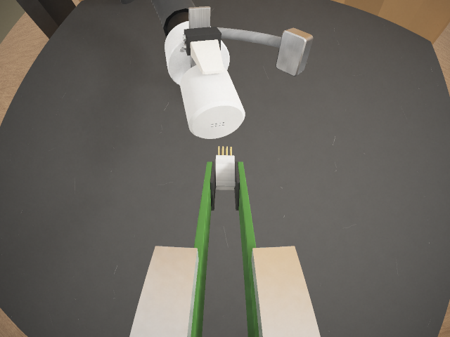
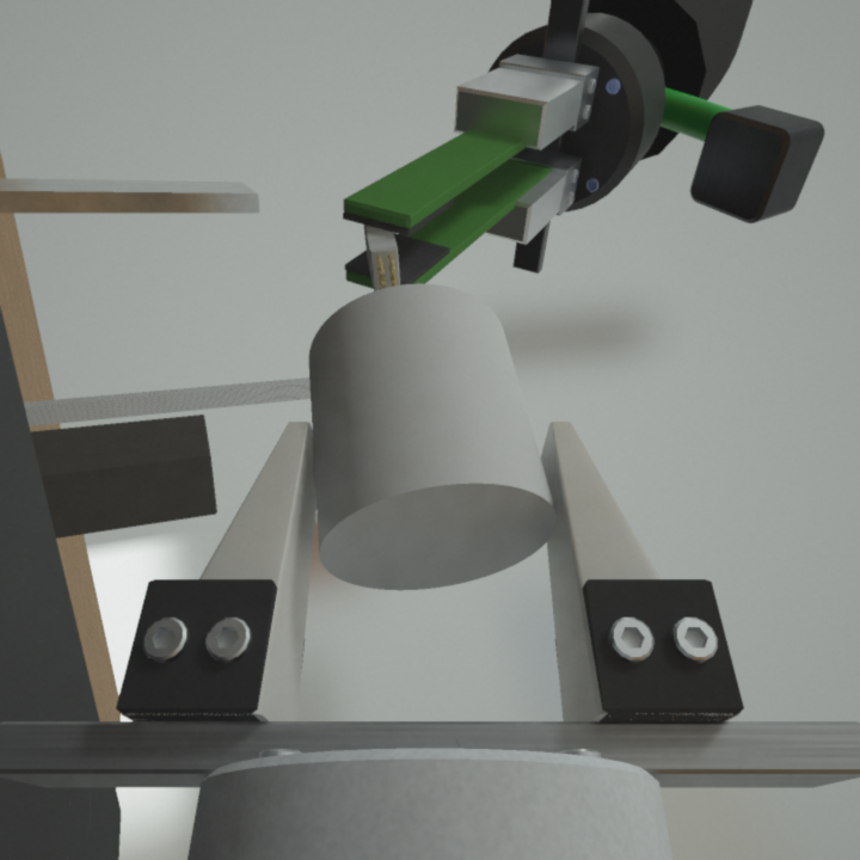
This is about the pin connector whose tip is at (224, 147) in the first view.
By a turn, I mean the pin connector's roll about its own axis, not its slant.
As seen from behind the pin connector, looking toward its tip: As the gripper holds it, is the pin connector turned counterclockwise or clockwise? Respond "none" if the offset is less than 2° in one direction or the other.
Clockwise
